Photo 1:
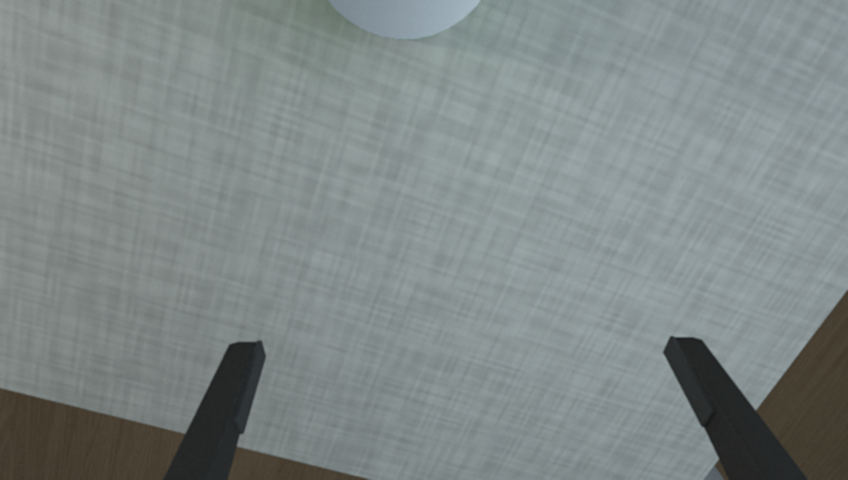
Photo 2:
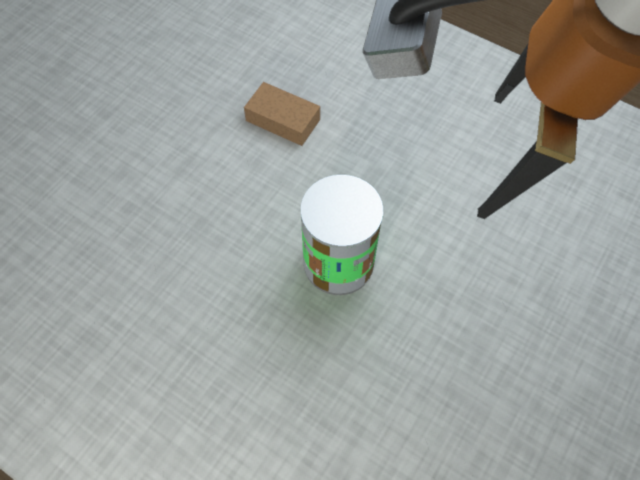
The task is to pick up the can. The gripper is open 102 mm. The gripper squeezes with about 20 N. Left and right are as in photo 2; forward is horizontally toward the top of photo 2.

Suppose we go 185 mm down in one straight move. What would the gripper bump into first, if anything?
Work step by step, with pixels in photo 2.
Path of the gripper's tip: (489, 153) to (447, 261)
Height above the table: 209 mm to 23 mm
Nothing is in the way.
Answer: Nothing
